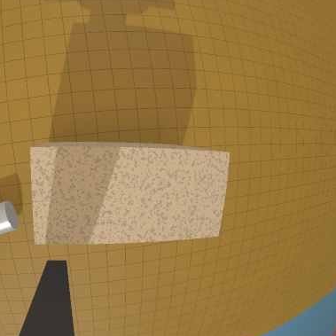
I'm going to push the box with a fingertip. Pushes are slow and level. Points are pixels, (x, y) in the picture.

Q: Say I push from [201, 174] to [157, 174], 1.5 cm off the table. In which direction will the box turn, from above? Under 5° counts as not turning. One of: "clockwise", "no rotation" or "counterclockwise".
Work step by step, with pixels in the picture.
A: In the picture, it goes mostly left.
The center of mass is at [121, 180]. Projected to the push's height, it's at [114, 173].
The push's line passes through the center of mass.
Pushing left, through the center of mass, slides it with almost no turn.
Answer: no rotation
